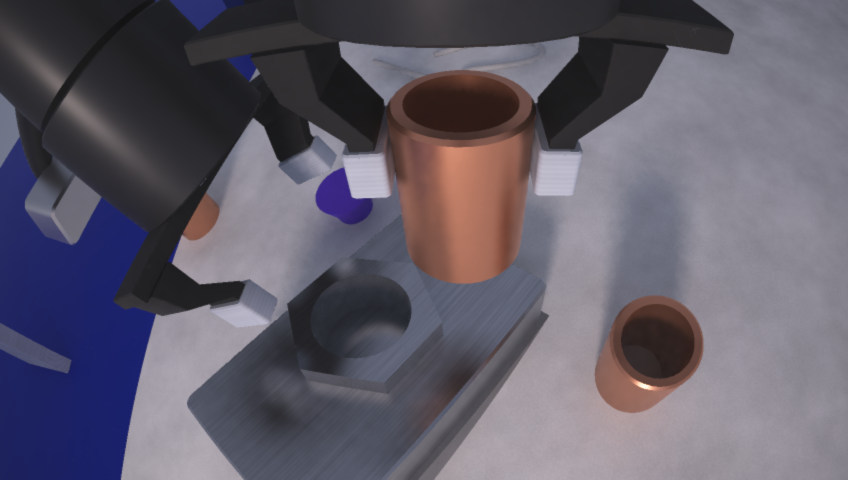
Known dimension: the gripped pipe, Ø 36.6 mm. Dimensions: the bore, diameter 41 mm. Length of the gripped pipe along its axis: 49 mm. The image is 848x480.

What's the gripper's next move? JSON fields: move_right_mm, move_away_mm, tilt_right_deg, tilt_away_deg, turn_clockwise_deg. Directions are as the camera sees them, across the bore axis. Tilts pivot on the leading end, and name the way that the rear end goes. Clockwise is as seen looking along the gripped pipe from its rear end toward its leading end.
{"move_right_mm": -40.4, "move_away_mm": 7.0, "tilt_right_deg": 0, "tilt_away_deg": 3, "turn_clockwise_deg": 0}
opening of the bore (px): (360, 313)
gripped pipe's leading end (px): (463, 237)
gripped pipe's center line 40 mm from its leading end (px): (461, 132)
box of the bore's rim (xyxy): [310, 273, 411, 358]
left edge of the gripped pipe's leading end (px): (406, 246)
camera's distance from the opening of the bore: 17.3 cm
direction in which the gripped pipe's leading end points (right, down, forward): [0.06, 0.65, 0.75]
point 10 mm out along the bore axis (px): (355, 297)
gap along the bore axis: 39.9 mm
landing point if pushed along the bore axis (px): (464, 310)
